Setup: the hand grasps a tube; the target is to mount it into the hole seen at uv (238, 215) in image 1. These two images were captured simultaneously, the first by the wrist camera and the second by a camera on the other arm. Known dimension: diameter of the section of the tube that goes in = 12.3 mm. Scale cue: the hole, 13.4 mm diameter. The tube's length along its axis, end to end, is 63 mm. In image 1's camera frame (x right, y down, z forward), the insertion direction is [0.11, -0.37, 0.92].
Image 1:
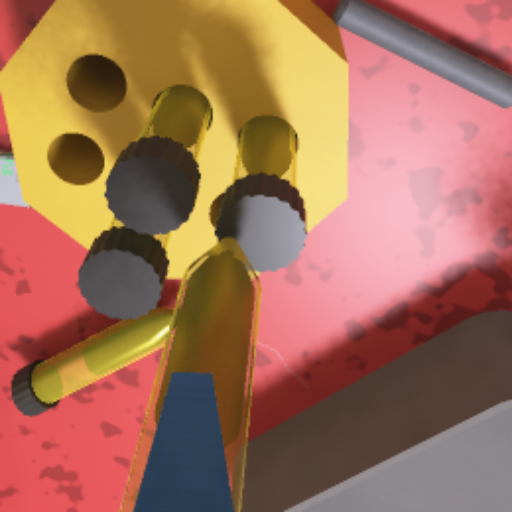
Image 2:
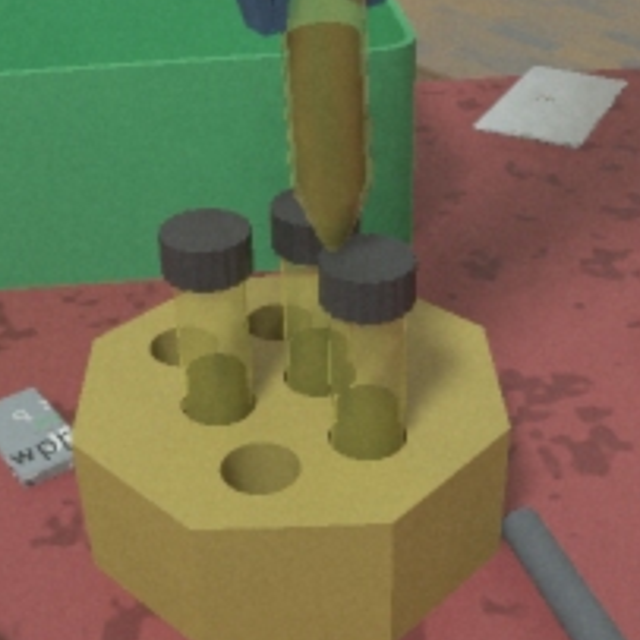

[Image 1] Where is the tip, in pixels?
(229, 244)
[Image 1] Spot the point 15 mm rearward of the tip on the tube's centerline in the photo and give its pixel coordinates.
(218, 305)
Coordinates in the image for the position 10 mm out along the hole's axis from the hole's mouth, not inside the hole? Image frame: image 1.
(234, 240)
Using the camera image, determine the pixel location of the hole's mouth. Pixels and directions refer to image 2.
(260, 468)
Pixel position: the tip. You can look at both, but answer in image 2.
(335, 247)
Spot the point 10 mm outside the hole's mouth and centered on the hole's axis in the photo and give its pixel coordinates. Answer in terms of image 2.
(256, 420)
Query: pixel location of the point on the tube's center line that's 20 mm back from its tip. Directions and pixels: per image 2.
(328, 129)
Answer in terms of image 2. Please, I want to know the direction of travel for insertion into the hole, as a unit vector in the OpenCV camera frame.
[0.00, 0.90, 0.44]
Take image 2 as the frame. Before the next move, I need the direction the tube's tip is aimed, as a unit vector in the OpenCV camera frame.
[0.03, 0.90, 0.44]
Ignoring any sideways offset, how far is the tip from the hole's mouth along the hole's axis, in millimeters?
35.7 mm
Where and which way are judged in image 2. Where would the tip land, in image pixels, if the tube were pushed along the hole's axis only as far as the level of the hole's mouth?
(338, 427)
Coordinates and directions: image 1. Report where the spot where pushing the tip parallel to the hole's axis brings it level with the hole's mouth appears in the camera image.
(243, 150)
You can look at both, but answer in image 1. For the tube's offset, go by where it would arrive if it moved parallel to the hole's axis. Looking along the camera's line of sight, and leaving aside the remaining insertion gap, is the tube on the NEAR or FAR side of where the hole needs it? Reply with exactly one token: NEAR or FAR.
NEAR
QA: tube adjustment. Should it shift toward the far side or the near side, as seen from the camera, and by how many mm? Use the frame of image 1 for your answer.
Far side, 16.7 mm
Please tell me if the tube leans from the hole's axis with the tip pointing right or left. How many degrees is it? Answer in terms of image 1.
1° right
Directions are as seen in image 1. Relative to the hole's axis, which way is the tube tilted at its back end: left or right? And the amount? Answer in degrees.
1° left
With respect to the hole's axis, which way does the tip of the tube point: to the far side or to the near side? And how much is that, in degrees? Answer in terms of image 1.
2° to the near side
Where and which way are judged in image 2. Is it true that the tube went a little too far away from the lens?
Yes
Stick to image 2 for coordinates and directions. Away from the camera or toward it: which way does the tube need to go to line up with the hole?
toward
